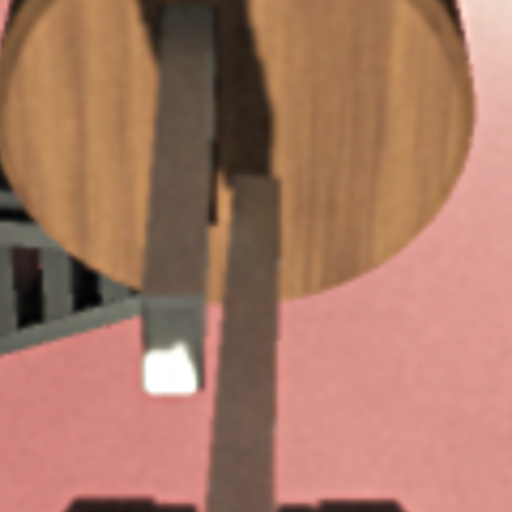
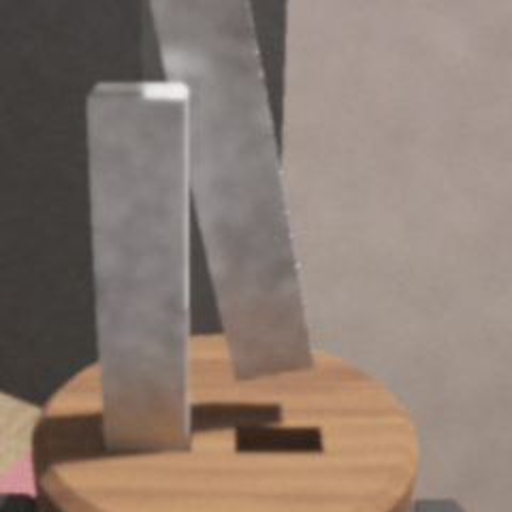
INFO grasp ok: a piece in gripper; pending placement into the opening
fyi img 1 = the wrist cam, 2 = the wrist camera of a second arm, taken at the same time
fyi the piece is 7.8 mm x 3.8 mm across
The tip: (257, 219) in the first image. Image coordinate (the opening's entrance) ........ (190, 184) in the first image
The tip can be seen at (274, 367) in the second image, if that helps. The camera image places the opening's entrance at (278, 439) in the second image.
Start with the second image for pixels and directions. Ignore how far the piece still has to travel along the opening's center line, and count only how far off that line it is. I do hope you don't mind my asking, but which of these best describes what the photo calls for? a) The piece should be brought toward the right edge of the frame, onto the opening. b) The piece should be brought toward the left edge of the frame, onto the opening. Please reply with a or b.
a
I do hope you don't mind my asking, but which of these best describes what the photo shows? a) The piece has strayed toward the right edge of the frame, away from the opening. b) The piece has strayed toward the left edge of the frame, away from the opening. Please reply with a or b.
b
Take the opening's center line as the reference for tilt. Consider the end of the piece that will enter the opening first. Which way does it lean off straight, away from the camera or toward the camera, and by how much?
Away from the camera, 2.5°
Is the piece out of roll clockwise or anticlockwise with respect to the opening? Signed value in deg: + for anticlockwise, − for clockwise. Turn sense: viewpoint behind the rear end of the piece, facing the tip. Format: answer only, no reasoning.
0.0
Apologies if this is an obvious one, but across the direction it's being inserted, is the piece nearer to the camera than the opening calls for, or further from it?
further
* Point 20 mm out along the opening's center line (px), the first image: (182, 351)
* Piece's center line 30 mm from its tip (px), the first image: (245, 428)
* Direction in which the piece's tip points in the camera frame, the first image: [0.02, -0.32, 0.95]
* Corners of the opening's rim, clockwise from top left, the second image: (234, 426), (320, 427), (324, 453), (234, 452)
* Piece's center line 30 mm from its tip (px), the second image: (213, 68)
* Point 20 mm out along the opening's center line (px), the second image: (288, 245)
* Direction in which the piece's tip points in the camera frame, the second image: [0.19, 0.89, 0.40]
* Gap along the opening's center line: 4.9 mm
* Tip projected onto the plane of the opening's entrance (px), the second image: (272, 409)
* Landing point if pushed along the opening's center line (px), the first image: (257, 181)
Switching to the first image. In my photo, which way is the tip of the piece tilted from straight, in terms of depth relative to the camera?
Away from the camera
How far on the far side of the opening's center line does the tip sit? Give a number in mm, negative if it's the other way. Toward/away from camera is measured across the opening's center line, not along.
-0.4
